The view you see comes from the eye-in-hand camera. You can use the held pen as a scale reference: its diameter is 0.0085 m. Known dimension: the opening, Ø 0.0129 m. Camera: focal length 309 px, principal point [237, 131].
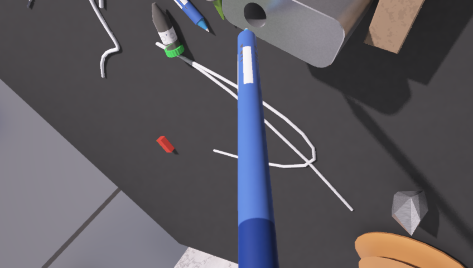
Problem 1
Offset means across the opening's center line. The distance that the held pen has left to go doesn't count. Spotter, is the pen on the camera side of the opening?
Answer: No
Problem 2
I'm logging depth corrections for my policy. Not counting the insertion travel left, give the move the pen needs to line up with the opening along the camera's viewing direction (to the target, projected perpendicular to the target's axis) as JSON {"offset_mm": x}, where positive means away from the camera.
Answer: {"offset_mm": -2.4}
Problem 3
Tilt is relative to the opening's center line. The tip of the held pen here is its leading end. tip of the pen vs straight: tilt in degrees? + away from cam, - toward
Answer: +29°
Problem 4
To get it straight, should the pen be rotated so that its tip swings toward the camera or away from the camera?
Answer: Toward the camera
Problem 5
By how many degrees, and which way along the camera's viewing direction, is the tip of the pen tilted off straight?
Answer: 29° away from the camera
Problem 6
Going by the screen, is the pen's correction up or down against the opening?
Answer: The correction is up on the screen.
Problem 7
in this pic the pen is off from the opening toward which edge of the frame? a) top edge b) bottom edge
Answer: b
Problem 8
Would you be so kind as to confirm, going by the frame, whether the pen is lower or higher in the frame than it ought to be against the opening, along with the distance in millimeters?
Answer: Lower, 1.9 mm
